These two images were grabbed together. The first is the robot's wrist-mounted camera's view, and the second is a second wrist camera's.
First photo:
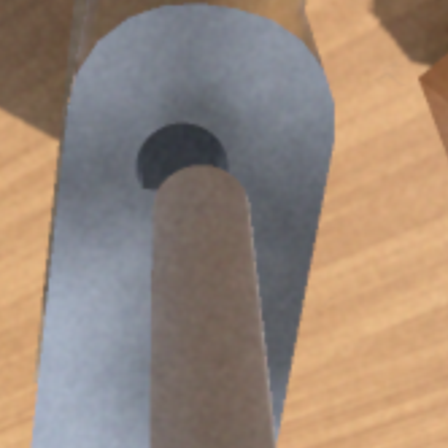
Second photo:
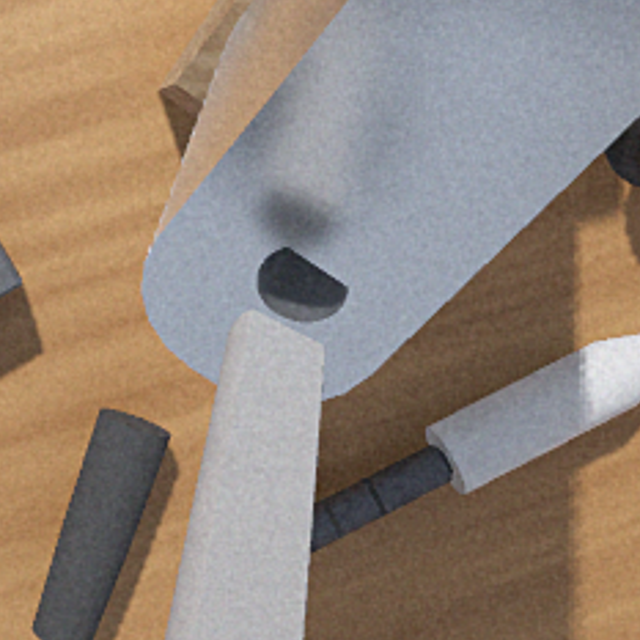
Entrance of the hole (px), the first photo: (182, 167)
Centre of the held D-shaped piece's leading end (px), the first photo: (201, 210)
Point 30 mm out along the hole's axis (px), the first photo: (185, 295)
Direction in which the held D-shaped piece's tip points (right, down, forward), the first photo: [0.00, -0.51, 0.86]
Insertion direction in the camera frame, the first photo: [0.00, -0.46, 0.89]
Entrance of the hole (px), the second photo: (302, 284)
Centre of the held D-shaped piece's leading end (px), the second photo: (275, 347)
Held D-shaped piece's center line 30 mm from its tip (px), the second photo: (238, 607)
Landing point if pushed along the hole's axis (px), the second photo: (287, 276)
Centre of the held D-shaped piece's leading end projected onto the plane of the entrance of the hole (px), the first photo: (198, 168)

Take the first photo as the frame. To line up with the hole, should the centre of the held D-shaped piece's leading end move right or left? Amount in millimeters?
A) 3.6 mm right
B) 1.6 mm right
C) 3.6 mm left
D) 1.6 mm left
D

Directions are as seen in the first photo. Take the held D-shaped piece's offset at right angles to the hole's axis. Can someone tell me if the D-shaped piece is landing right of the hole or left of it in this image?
It's landing right of it.

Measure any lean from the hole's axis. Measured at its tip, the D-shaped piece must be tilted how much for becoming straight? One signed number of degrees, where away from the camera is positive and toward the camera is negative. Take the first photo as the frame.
+3°

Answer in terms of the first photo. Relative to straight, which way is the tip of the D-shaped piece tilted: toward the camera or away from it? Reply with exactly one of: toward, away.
toward

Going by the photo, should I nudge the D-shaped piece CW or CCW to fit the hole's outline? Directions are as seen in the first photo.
Nudge it 8° CW.

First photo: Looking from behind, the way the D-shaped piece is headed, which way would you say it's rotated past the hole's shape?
Counterclockwise.

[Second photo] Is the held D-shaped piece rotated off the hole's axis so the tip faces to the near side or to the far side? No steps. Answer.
Far side

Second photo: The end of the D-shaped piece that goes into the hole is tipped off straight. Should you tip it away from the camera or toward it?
toward
